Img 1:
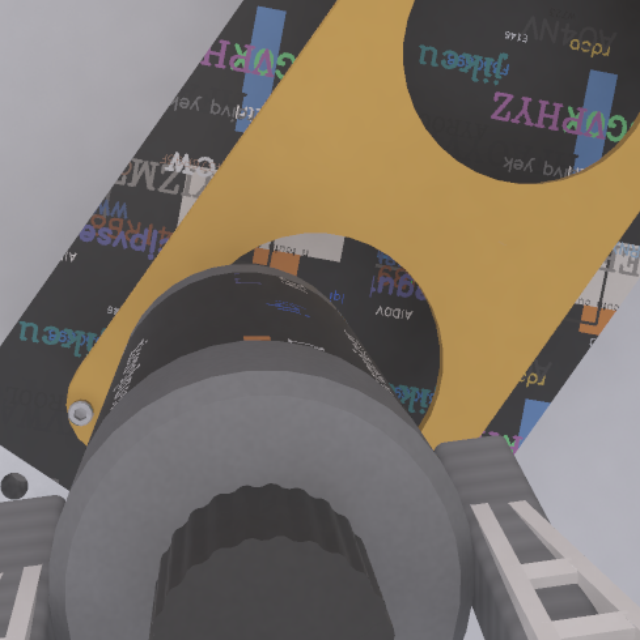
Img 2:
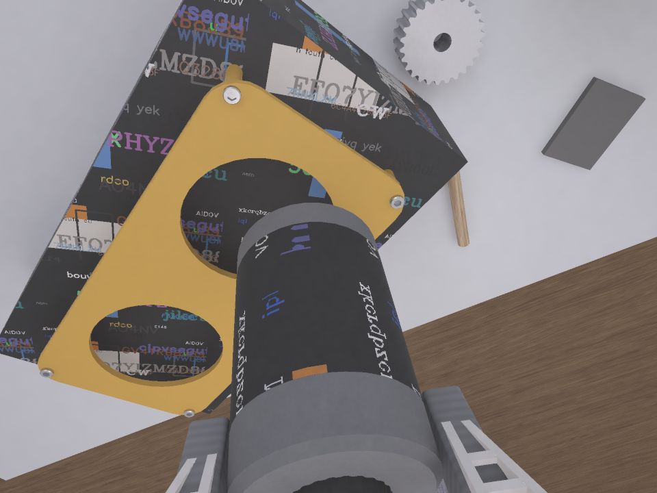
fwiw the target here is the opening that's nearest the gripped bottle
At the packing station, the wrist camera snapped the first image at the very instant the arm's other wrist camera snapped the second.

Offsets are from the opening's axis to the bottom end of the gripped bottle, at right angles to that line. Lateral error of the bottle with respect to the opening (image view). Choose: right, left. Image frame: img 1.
Left
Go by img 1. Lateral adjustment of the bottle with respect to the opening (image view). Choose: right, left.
Right
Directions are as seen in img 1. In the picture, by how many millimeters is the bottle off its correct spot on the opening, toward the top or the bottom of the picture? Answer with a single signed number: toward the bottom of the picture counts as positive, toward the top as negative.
-1 mm
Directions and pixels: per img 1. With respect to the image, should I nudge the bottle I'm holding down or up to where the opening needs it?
down
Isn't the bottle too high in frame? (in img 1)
Yes
